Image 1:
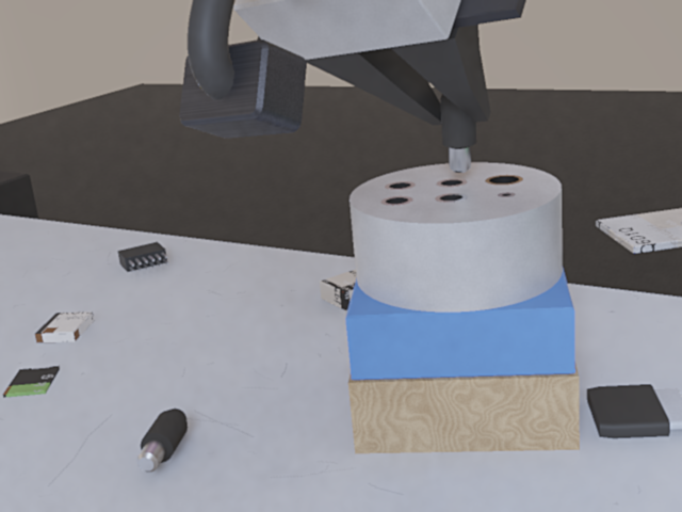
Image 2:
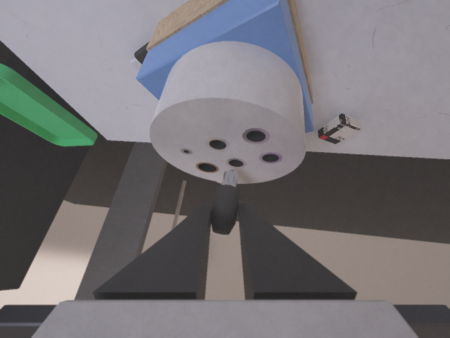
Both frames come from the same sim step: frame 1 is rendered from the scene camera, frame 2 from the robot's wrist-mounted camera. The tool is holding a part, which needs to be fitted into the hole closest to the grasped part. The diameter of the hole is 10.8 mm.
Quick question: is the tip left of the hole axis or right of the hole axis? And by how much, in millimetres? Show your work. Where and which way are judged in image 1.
Tip at (460, 170), hole at (451, 182)
Gap along the axis ≈ 5.2 mm
Pushed straight in, it lands at (460, 180)
Its miss has a component of 9.4 px right
Scale that way ≈ 2.08 px/mm
Offset = 9.4 / 2.08 = 4.5 mm
Final answer: right, 4.5 mm
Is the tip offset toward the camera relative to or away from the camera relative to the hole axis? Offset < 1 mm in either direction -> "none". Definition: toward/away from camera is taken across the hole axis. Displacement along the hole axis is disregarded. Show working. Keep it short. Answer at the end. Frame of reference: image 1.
Image 1: tip at (460, 170), hole at (451, 182)
Image 2: tip at (231, 172), hole at (236, 163)
Let g be the gap along the axis, d the offset away from image 1's camera, and s the offset to the right in image 1
s ≈ 4.5 mm
In image 1 it looks 5.7 mm out along the axis: 0.96 g + 0.27 d = 5.7
In image 2 it looks -2.5 mm across the axis (right is positive): 0.51 d - 0.86 s = -2.5
Solving: g = 5.2 mm, d = 2.7 mm
Final answer: away
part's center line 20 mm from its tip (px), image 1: (458, 130)
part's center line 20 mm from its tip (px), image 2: (226, 198)
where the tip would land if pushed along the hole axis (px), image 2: (232, 165)
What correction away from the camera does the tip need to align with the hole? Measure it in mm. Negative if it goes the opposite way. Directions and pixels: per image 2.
-4.7
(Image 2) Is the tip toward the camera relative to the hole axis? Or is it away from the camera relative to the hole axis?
away
